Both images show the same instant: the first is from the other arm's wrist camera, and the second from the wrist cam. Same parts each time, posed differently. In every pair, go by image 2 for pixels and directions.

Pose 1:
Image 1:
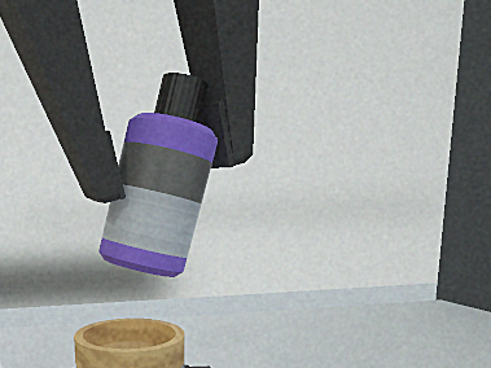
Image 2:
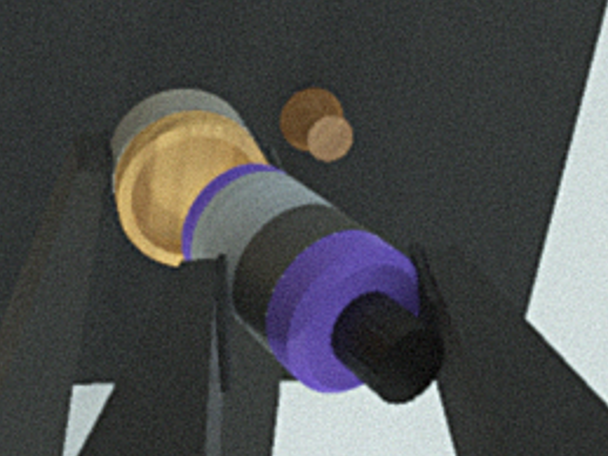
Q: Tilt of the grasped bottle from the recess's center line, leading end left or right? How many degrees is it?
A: left, 15.3°

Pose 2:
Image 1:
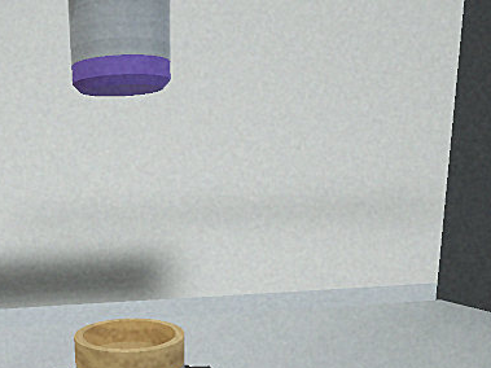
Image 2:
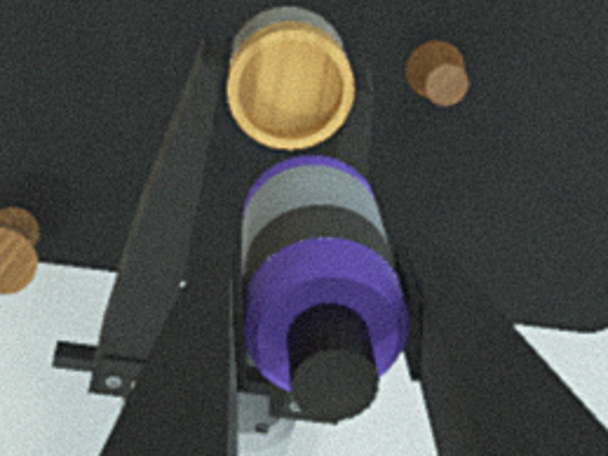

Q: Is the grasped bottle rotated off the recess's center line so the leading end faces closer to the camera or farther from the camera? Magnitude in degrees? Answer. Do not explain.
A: 0.0°

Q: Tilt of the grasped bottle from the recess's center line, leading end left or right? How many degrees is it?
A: 0.0°

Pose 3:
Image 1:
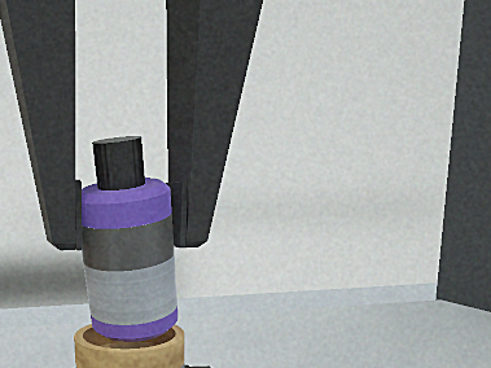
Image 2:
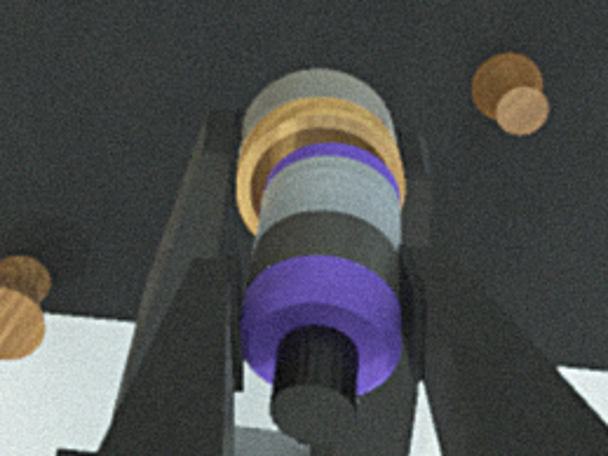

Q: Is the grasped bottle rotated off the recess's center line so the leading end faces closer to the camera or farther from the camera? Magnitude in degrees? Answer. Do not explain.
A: closer, 6.8°

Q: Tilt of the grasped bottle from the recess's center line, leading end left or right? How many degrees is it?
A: right, 6.1°
